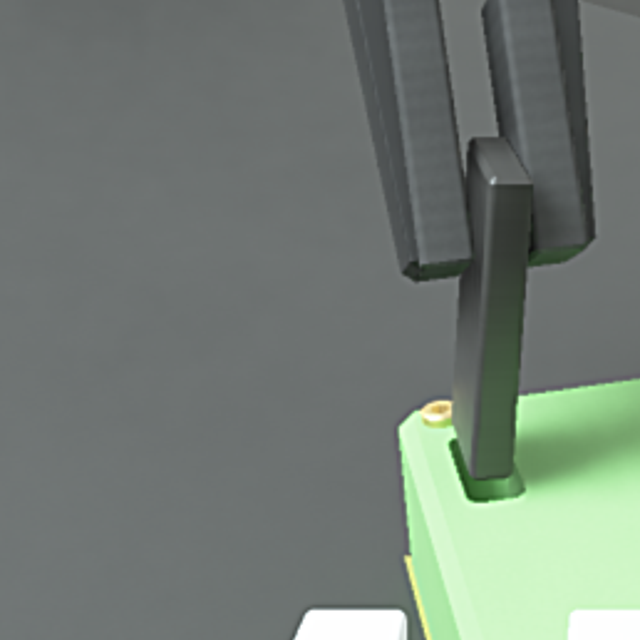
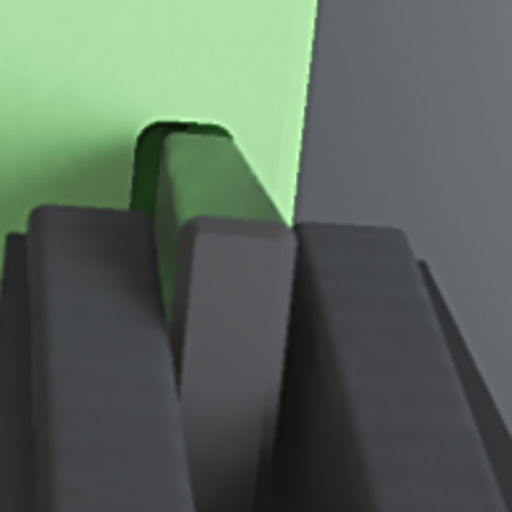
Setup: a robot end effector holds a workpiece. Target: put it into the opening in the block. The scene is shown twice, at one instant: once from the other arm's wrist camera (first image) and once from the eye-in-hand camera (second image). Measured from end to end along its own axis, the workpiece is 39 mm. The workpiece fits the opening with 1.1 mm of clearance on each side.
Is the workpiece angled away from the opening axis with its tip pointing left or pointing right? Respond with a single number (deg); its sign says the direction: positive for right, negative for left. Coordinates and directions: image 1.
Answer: -8

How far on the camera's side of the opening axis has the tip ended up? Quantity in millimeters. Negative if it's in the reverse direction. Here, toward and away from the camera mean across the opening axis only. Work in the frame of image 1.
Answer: 1

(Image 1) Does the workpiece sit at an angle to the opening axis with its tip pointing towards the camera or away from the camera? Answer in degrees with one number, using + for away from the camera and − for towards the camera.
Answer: 0

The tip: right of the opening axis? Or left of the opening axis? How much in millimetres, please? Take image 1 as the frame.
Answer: 0 mm
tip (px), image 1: x=480, y=451
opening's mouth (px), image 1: x=485, y=466
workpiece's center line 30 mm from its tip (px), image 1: x=495, y=226
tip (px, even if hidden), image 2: x=189, y=247
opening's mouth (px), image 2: x=176, y=247
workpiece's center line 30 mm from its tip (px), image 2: x=211, y=349
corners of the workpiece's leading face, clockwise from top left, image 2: x=172, y=141, x=227, y=146, x=205, y=351, x=152, y=346
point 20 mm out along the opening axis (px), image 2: x=229, y=312
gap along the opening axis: 2 mm
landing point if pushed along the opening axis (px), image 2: x=183, y=241
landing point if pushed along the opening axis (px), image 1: x=482, y=468
